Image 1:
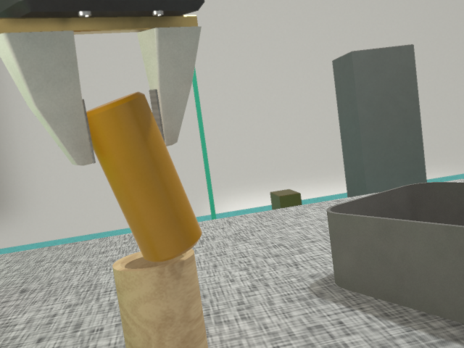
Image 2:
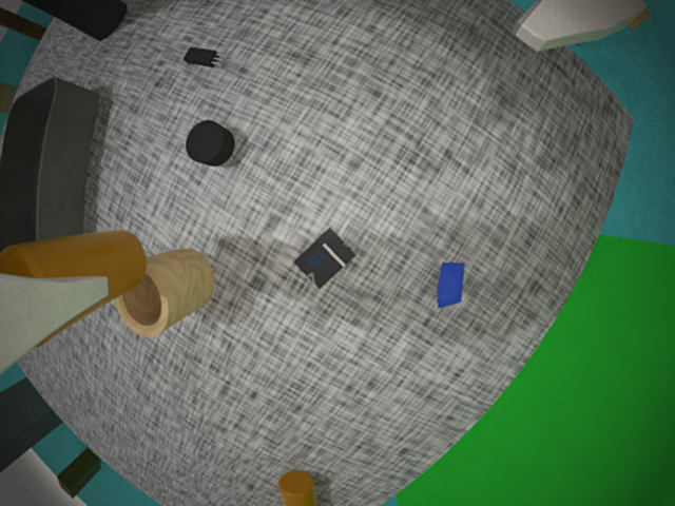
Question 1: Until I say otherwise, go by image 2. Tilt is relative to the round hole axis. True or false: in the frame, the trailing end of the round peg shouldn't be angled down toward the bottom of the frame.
True
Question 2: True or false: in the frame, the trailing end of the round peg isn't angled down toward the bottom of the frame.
False
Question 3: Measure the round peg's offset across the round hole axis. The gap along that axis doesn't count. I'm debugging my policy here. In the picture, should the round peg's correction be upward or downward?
Downward
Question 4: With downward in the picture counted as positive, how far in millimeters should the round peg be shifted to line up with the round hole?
+23.3 mm
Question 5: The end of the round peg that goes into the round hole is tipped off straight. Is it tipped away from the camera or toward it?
away
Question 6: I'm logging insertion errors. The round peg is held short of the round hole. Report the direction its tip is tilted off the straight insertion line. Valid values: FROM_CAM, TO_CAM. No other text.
FROM_CAM
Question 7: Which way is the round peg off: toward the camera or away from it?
Toward the camera, 6.6 mm.
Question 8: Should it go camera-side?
No.
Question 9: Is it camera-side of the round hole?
Yes.
